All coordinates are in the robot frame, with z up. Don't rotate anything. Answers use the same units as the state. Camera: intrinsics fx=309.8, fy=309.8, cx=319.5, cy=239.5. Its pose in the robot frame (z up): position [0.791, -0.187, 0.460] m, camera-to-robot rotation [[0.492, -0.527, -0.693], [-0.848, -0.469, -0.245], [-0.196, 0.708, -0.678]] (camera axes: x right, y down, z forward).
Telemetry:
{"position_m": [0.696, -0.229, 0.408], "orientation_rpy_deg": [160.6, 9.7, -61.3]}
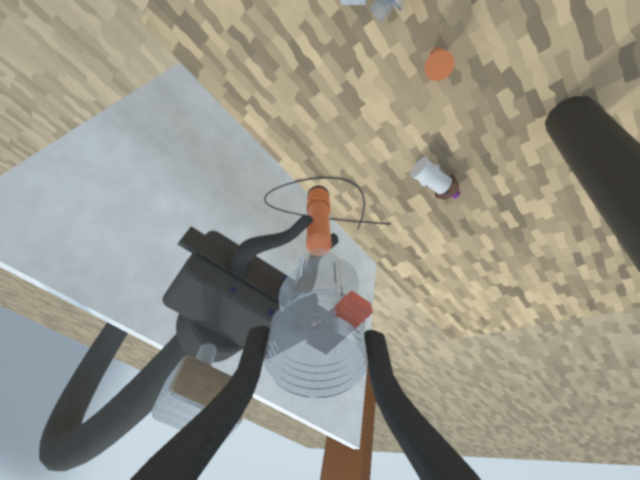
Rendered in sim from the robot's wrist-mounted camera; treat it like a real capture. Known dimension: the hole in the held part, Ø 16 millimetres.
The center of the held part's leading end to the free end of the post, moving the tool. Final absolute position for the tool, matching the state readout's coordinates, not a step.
[0.683, -0.230, 0.384]
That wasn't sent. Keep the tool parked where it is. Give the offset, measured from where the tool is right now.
[0.000, 0.000, 0.000]
